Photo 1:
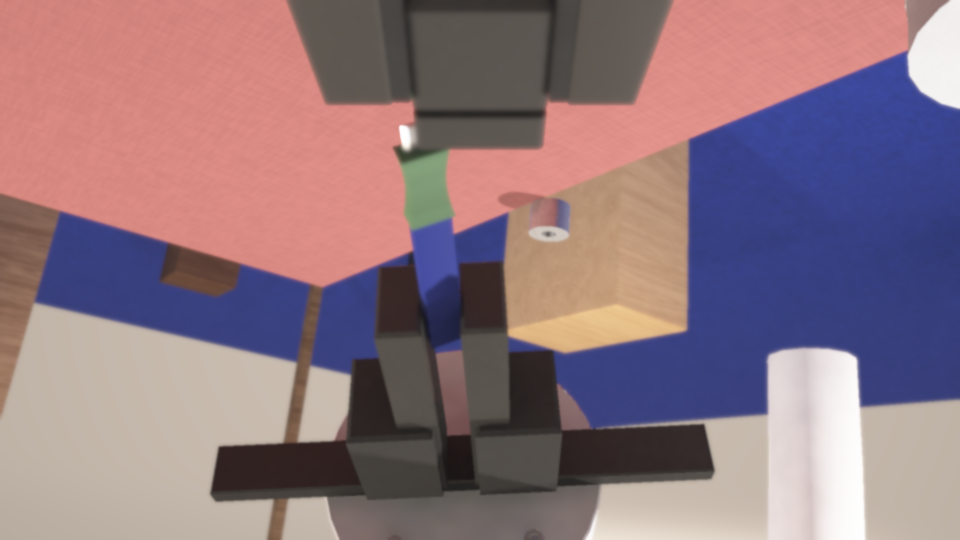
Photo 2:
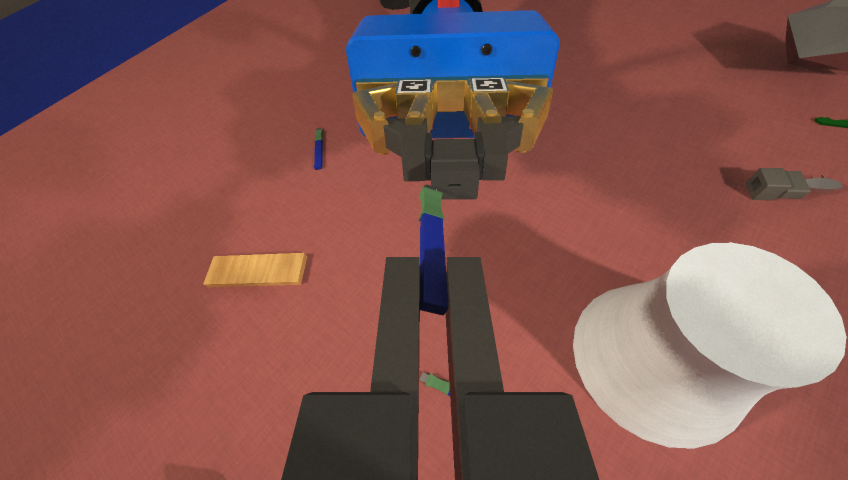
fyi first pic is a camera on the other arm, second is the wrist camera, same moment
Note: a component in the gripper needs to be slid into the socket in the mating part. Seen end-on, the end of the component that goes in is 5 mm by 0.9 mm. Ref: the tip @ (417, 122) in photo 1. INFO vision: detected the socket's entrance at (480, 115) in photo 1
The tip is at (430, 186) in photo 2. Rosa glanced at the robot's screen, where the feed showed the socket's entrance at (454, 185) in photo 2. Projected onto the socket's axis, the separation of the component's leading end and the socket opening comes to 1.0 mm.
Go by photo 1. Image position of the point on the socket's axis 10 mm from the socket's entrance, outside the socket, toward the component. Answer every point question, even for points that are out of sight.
(480, 163)
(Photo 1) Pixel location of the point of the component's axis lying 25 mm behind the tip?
(432, 237)
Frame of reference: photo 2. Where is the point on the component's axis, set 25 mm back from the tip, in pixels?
(431, 230)
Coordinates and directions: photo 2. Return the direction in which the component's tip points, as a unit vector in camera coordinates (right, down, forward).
[0.00, -0.65, 0.76]
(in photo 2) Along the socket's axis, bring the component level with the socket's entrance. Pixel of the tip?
(430, 185)
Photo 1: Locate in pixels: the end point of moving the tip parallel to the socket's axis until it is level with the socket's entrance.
(417, 117)
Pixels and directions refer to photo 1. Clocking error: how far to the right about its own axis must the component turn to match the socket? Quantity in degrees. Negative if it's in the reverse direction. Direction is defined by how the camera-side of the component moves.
-22.5
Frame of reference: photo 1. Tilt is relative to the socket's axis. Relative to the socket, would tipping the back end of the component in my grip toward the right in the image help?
No
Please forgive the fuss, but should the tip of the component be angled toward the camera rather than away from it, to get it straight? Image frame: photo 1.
Yes
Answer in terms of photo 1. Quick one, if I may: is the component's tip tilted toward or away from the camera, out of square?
Away
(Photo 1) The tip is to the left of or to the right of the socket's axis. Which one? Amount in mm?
9 mm left
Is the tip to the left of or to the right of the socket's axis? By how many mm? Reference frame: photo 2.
9 mm left
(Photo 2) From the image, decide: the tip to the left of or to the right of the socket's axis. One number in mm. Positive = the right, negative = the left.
-9
